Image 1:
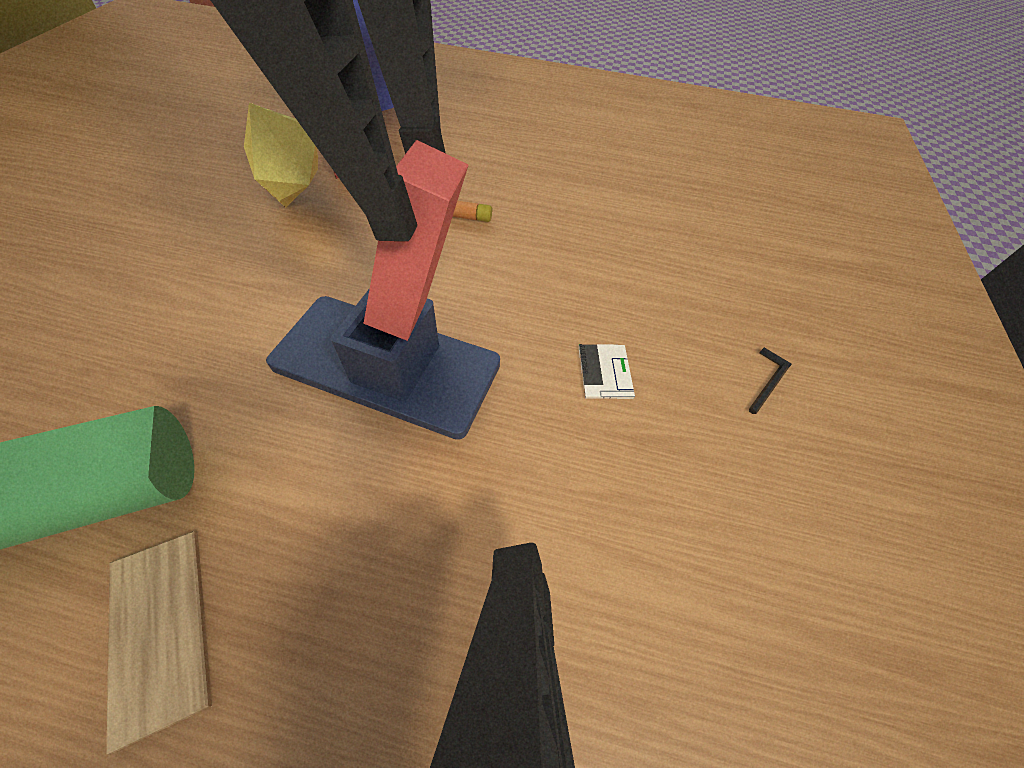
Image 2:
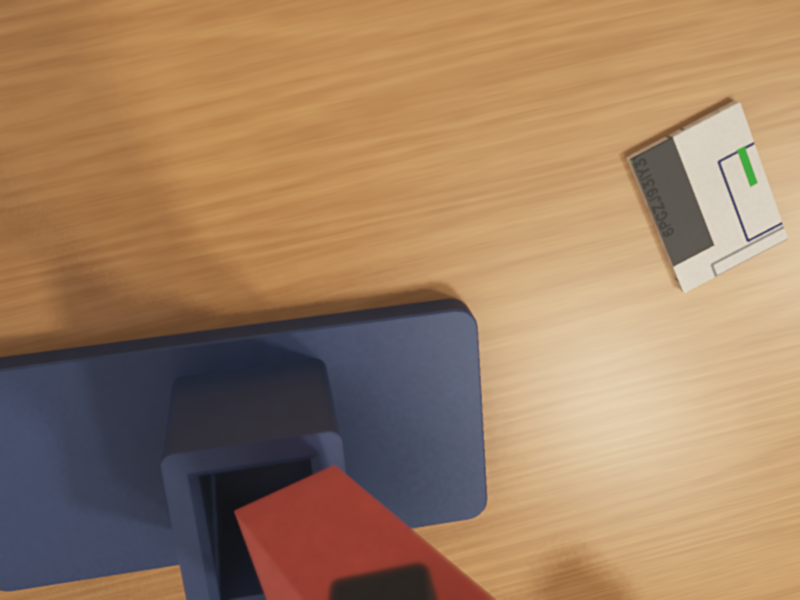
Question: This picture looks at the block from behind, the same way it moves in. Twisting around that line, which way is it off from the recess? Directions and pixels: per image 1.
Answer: Counterclockwise.
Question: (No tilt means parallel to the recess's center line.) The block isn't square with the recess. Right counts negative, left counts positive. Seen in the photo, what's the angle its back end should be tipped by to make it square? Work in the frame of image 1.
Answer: 19°
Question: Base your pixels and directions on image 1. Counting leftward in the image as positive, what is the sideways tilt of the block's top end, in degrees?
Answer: -19°
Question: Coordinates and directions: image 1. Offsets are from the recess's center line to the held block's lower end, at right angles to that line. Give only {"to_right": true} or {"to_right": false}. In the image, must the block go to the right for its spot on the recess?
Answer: {"to_right": false}
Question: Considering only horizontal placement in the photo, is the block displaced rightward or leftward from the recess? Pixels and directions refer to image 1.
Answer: It's displaced rightward.
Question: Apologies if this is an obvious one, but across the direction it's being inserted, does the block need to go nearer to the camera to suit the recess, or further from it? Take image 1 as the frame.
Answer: further
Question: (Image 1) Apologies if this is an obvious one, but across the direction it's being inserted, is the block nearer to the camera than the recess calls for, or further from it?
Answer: nearer
